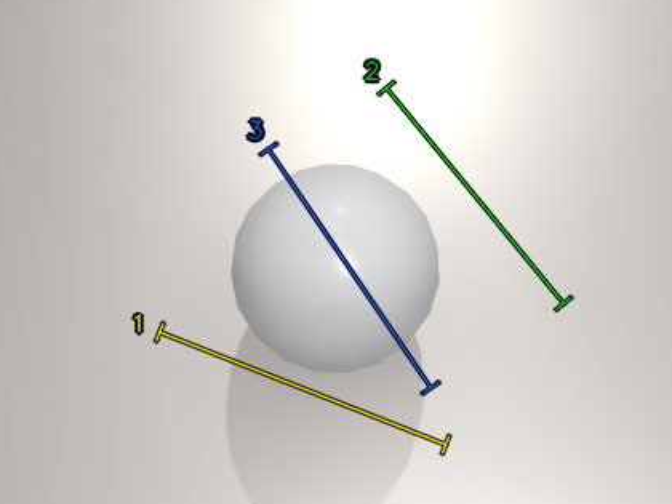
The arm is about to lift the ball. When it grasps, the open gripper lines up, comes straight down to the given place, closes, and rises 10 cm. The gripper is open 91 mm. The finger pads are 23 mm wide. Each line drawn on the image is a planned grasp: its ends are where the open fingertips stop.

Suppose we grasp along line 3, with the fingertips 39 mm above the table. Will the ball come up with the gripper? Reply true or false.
true
